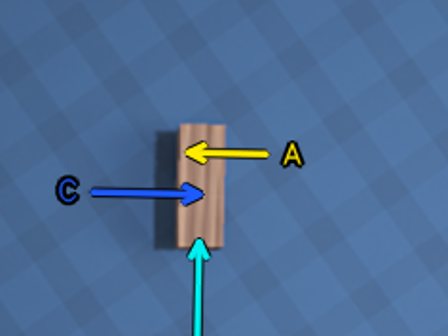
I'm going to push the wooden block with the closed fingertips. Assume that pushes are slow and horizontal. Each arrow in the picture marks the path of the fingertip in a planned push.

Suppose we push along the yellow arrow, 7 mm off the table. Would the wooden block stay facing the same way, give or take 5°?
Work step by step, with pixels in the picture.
The push goes from (265, 154) to (188, 152).
In the picture, it goes mostly left.
The center of mass is at (199, 188).
The push's line passes above the center of mass.
Pushing left, above the center of mass, turns it counterclockwise.
Answer: No
